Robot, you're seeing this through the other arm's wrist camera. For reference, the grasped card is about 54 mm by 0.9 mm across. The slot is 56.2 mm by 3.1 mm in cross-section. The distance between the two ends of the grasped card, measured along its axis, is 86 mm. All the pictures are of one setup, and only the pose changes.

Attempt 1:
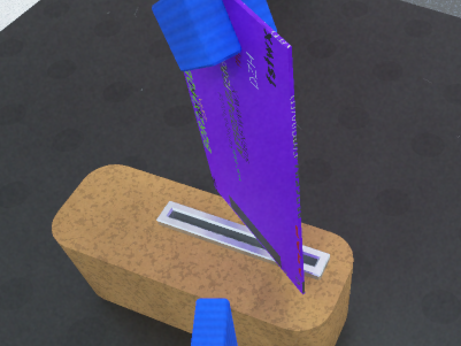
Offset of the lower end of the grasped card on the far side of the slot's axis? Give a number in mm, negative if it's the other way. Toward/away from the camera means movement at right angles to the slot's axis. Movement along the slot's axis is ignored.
-4.0

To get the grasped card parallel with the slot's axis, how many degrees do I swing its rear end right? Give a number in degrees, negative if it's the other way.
1

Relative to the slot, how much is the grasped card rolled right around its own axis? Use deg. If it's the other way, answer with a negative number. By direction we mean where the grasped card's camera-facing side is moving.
-32

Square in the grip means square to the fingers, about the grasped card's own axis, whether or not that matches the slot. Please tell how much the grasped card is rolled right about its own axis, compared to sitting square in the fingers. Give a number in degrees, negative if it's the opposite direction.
0

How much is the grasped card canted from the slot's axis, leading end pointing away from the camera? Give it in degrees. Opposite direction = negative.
1

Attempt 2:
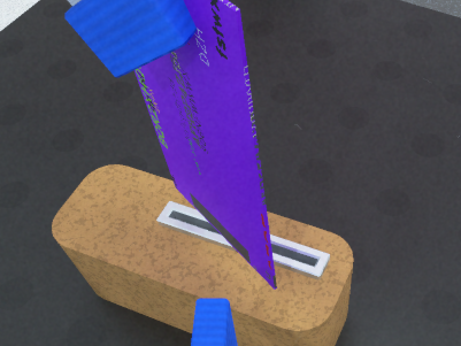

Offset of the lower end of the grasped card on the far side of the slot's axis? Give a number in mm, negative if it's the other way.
-5.3

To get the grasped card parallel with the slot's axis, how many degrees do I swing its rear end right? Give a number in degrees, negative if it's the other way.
0

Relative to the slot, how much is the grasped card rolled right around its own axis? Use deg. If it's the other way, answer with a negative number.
-26

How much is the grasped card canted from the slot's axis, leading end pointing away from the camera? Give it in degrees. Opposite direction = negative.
0

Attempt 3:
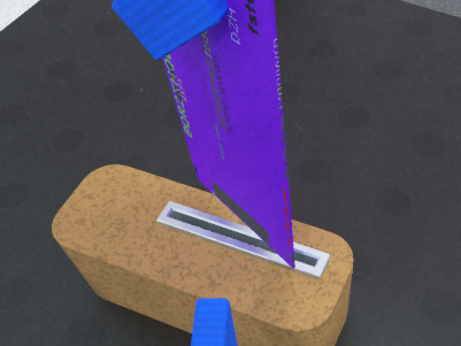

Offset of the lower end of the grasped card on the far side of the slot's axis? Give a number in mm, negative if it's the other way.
3.3

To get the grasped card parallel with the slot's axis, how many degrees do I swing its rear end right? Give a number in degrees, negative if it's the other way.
0

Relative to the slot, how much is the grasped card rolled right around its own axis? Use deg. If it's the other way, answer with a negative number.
-26

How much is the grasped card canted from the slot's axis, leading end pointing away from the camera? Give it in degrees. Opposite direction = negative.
-3

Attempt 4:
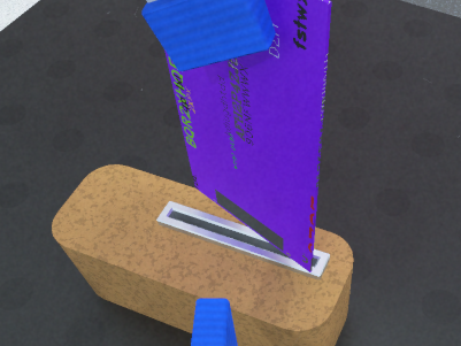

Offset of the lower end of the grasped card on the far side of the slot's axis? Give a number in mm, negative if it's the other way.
0.1

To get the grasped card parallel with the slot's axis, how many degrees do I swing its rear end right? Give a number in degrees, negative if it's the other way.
-3

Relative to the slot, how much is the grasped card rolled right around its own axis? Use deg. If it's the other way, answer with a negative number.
-18

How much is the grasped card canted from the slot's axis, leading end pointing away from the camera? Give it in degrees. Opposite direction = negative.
-1

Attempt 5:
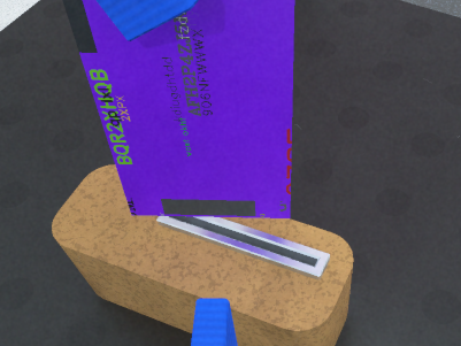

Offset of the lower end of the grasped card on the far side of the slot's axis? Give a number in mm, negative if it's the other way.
7.3

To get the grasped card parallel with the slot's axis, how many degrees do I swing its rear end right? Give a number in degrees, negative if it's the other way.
-5

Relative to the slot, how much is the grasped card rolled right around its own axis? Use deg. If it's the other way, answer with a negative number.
23

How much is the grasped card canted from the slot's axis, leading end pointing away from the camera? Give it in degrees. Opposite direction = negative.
-6
